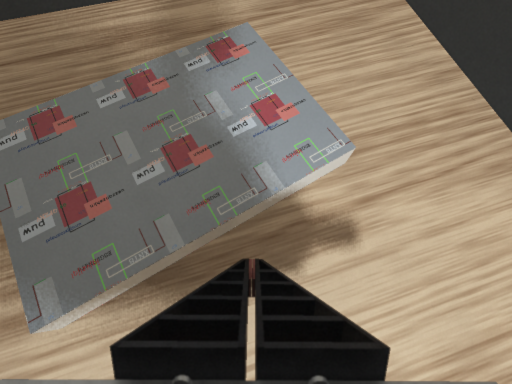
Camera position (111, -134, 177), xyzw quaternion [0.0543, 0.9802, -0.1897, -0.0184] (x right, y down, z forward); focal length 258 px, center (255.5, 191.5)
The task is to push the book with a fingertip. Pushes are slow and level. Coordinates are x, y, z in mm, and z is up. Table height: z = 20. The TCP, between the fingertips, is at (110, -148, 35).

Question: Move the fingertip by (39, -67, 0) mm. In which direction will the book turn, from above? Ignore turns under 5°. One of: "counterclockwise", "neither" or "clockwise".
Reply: neither
